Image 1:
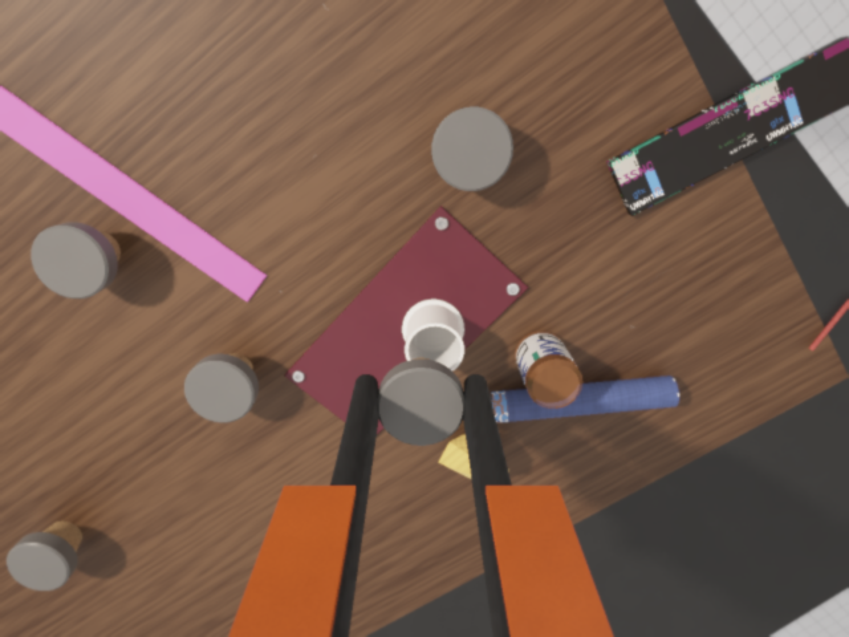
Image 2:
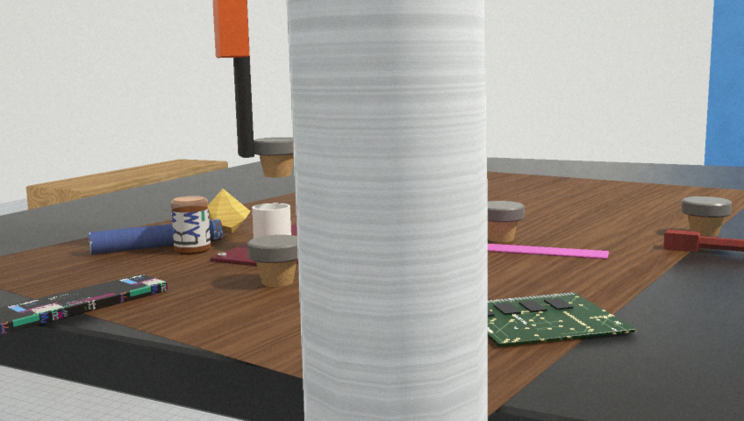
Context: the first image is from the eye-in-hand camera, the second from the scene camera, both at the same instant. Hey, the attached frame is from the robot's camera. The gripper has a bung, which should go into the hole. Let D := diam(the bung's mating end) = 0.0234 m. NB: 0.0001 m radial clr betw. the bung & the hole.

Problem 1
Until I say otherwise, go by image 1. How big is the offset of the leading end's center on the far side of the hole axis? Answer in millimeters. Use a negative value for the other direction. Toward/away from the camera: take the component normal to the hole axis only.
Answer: 2.6
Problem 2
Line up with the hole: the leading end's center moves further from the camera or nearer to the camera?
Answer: nearer
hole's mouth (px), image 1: [434, 350]
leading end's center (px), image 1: [421, 377]
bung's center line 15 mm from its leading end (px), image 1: [421, 395]
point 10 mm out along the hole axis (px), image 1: [435, 360]
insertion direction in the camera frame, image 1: [0.00, -0.33, 0.94]
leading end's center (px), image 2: [277, 175]
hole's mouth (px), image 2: [271, 206]
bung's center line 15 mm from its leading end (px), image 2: [276, 154]
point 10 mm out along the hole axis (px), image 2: [270, 192]
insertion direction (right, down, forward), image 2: [0.02, 0.98, 0.18]
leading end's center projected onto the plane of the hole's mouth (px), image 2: [278, 205]
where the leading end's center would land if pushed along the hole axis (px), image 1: [421, 356]
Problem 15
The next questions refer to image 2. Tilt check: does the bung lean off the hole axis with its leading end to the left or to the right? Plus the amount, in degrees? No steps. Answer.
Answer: 0 degrees
